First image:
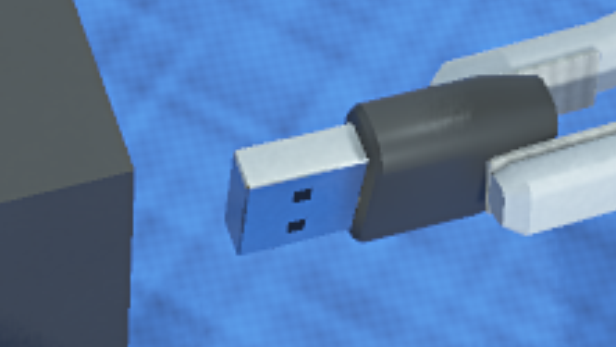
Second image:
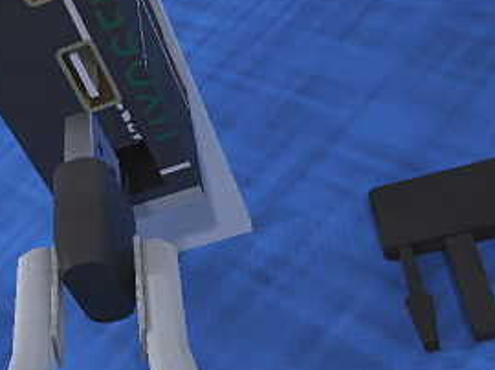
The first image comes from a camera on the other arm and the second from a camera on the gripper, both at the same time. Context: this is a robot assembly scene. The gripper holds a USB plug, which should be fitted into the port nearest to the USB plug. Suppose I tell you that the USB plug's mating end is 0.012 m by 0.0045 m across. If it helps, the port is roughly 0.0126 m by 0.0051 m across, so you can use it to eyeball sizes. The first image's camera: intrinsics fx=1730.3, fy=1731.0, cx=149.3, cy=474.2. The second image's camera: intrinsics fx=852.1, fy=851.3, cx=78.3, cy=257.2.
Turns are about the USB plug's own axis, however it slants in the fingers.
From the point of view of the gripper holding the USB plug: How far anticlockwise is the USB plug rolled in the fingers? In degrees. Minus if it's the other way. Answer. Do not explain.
17

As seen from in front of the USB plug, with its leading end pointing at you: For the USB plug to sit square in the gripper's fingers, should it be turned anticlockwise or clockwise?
anticlockwise
